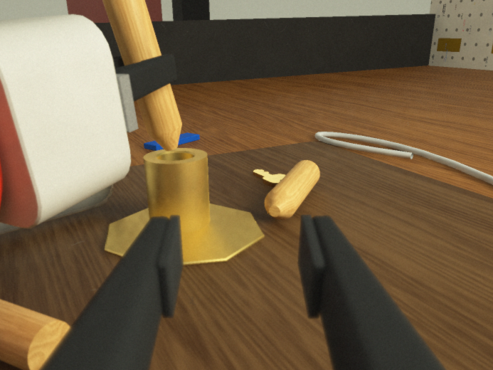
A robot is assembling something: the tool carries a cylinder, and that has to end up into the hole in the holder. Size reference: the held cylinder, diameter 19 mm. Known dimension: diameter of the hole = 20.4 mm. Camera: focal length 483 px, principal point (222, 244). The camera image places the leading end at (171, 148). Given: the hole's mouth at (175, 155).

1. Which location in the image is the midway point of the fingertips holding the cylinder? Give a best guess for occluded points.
(150, 67)
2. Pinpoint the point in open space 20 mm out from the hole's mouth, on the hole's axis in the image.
(172, 118)
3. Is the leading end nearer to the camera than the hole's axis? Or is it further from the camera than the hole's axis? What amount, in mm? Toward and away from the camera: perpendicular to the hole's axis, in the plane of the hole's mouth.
Unclear from this view: somewhere between 10.0 mm nearer and 0.0 mm. I'd look again from closer, or from another side.
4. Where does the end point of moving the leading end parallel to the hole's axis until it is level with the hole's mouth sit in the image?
(172, 156)
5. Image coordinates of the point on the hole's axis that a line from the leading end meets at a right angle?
(174, 147)
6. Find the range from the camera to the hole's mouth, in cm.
27.0 cm
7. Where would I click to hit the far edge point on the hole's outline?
(175, 151)
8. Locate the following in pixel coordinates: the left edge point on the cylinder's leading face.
(165, 150)
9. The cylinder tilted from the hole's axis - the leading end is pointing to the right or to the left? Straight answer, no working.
right
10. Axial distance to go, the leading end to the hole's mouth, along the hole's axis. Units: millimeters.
4.4 mm
